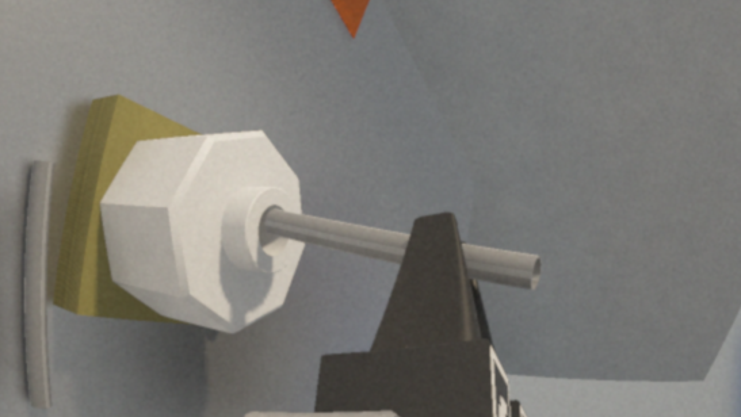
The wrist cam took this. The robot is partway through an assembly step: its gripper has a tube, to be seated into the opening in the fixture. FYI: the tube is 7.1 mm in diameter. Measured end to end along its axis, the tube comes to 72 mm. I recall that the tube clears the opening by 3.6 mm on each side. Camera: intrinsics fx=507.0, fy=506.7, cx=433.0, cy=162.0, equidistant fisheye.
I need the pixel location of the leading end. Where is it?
[274, 222]
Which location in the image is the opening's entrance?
[274, 230]
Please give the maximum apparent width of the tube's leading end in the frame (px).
26
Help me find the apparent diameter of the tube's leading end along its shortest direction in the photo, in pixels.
18
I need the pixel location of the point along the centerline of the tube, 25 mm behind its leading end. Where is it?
[346, 237]
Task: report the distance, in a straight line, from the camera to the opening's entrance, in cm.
14.4 cm
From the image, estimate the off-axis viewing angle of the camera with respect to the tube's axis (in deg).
46
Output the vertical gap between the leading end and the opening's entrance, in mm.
2.4
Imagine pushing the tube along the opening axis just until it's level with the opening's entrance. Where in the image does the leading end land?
[267, 221]
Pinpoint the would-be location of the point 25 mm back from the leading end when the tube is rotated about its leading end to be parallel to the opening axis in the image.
[353, 225]
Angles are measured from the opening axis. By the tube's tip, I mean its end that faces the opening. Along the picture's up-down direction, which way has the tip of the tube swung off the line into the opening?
Upward
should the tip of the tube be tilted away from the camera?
no
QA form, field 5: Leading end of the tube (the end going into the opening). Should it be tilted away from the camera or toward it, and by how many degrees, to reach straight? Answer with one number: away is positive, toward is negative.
-6°
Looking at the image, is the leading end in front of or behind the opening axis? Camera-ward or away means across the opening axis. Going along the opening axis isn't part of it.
in front
